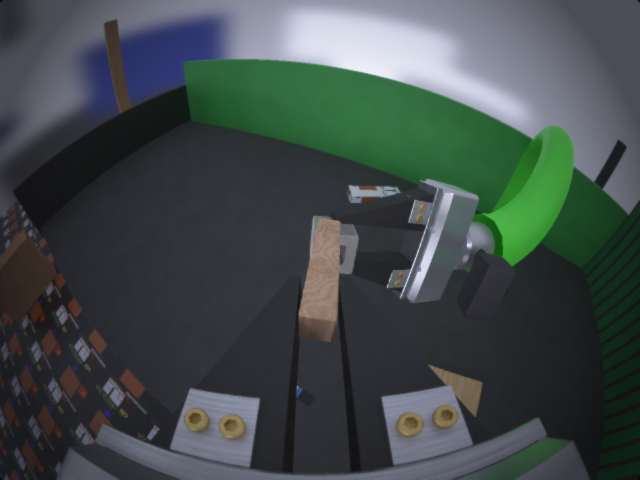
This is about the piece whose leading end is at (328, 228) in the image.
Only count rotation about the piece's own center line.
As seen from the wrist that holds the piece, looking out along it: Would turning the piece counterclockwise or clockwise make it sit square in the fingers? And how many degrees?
counterclockwise, 7°
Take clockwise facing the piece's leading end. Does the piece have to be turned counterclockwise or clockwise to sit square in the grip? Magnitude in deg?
clockwise, 7°
